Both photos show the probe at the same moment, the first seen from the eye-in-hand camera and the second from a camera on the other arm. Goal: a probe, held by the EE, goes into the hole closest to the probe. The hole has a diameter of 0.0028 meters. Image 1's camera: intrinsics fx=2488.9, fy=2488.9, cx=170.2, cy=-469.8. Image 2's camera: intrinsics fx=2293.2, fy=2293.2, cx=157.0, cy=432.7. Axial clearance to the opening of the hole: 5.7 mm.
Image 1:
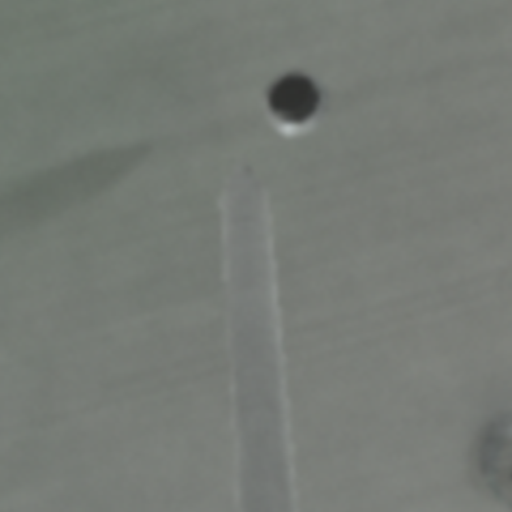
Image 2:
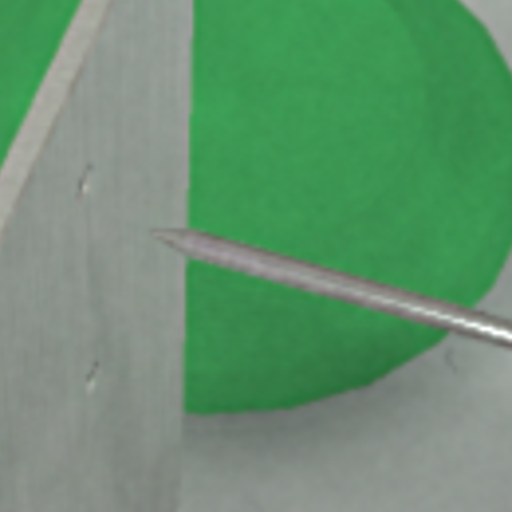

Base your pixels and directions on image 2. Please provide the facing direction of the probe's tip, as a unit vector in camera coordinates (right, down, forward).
[-0.96, -0.27, -0.07]
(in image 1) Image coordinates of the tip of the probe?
x=241, y=162
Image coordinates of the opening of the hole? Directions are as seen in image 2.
x=85, y=183
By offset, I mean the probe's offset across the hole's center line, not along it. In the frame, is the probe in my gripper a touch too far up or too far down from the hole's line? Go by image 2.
down
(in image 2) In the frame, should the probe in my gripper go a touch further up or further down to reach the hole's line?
up
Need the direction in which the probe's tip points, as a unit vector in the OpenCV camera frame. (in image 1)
[-0.01, -0.27, 0.96]
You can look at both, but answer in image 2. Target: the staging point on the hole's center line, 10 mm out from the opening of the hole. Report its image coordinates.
x=198, y=215
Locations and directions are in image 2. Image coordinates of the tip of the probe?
x=149, y=231
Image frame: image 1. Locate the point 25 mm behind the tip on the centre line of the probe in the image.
x=264, y=471
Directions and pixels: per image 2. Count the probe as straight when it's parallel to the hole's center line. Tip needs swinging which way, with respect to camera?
Away from the camera.
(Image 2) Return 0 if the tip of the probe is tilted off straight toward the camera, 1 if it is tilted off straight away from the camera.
0
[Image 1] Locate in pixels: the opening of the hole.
x=296, y=102
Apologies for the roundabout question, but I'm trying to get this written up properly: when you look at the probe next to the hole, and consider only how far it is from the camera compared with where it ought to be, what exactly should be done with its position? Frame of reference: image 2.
Move it closer to the camera
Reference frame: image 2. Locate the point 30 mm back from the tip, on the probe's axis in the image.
x=486, y=327
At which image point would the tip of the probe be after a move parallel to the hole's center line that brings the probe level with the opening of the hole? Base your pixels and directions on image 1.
x=220, y=125
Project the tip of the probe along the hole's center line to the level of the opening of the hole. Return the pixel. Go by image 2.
x=86, y=213
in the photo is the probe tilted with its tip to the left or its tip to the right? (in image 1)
right
